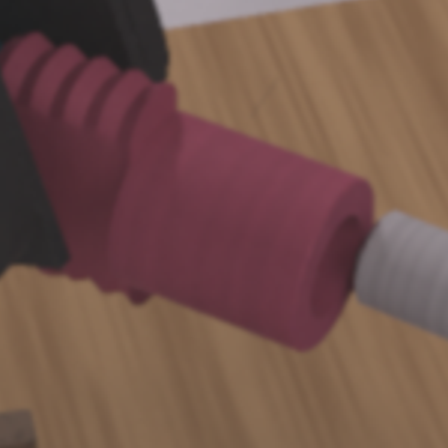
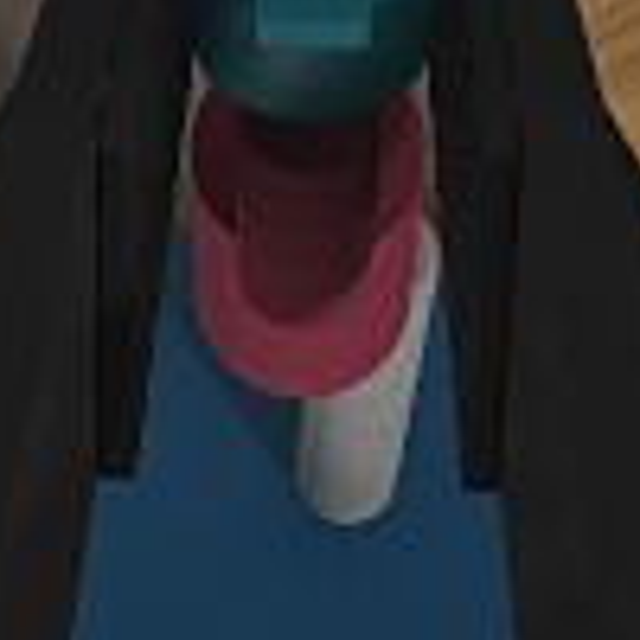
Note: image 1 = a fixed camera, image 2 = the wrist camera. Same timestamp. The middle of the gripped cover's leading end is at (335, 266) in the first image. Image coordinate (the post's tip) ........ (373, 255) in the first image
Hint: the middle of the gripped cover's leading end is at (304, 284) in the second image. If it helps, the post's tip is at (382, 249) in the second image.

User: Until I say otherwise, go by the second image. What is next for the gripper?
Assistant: Tilt the gripped cover's tail end 3° to the right, pivoting on its leading end. Shift the gripped cover 6.3 mm to the right and 4.7 mm away from the viewer. Then push it straight on.
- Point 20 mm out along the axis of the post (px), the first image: (206, 187)
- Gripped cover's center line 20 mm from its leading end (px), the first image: (161, 199)
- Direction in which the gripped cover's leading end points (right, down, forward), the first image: [0.89, 0.31, -0.32]
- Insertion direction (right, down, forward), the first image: [0.87, 0.32, -0.37]
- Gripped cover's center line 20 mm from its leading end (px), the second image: (308, 150)
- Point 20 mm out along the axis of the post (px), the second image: (405, 113)
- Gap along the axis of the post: 0.6 mm
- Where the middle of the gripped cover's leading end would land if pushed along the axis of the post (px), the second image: (303, 288)
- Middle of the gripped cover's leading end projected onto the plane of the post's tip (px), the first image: (341, 268)

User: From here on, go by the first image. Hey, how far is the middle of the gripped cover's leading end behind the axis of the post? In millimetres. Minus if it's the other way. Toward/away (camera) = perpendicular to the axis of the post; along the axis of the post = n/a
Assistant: -7.4

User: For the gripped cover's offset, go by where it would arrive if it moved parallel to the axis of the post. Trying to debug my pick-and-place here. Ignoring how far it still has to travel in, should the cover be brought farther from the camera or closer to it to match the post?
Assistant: Farther
